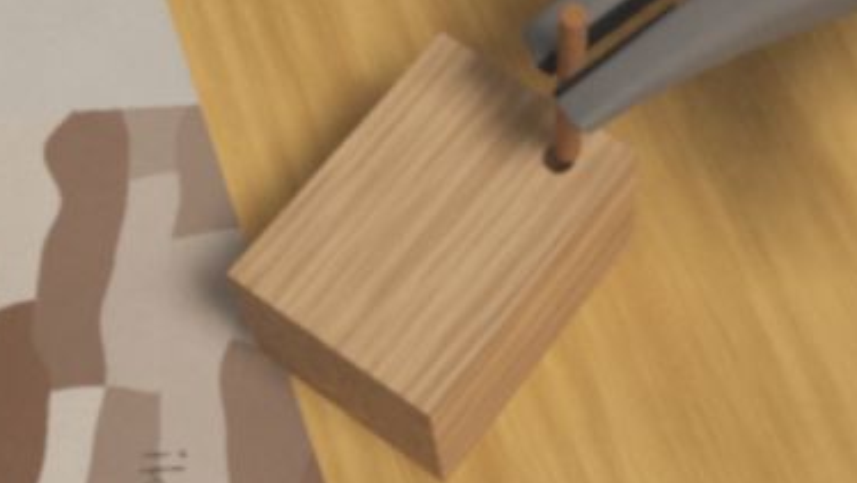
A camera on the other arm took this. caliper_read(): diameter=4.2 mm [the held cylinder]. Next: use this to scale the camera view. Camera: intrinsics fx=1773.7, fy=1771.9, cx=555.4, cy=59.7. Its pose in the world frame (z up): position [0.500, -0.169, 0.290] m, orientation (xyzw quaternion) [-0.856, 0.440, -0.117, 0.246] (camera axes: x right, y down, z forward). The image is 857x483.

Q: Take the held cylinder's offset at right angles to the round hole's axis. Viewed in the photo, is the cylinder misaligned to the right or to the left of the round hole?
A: Right
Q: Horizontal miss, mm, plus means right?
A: 2 mm
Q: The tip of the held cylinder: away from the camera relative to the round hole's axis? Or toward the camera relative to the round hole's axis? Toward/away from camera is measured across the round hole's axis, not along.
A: Away
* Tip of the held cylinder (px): [567, 151]
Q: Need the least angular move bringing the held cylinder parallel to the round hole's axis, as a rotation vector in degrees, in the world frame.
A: [-1, -2, 0]
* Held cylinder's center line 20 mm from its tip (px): [570, 88]
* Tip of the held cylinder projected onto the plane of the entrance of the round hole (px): [567, 155]
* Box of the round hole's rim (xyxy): [542, 144, 575, 173]
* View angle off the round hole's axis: 28.4°
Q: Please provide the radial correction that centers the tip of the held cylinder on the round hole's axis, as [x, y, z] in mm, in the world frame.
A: [-1.5, 0.8, 0.0]
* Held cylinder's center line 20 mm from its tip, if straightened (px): [566, 89]
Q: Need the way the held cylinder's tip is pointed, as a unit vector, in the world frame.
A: [-0.03, 0.02, -1.00]
